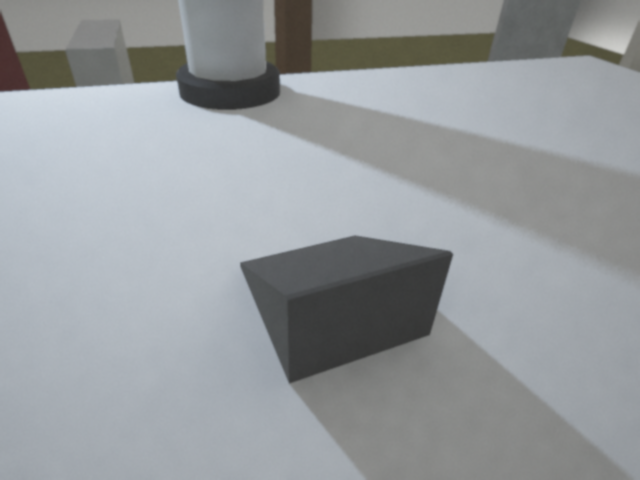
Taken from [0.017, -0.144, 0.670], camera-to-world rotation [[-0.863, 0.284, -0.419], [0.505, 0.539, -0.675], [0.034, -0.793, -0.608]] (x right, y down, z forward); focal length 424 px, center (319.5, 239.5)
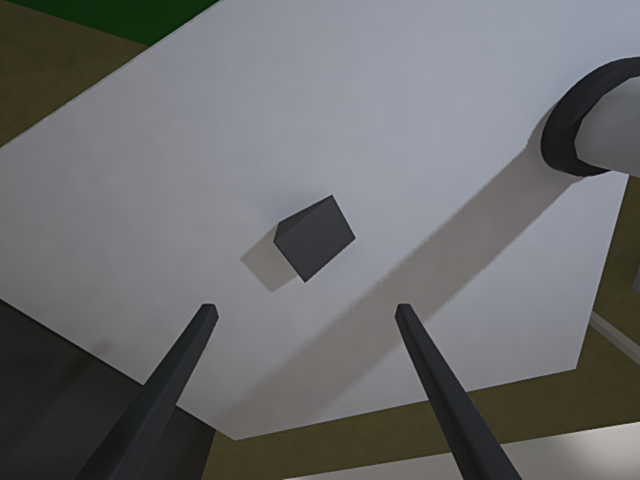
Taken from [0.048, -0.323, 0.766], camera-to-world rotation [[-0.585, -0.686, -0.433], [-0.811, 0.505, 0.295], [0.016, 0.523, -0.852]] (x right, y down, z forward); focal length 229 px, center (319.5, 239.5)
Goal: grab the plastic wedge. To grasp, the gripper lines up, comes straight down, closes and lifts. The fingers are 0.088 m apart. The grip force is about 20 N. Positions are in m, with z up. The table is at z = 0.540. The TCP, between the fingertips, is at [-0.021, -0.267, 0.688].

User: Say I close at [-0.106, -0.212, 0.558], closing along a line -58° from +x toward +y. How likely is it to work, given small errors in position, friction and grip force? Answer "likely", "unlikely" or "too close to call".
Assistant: unlikely
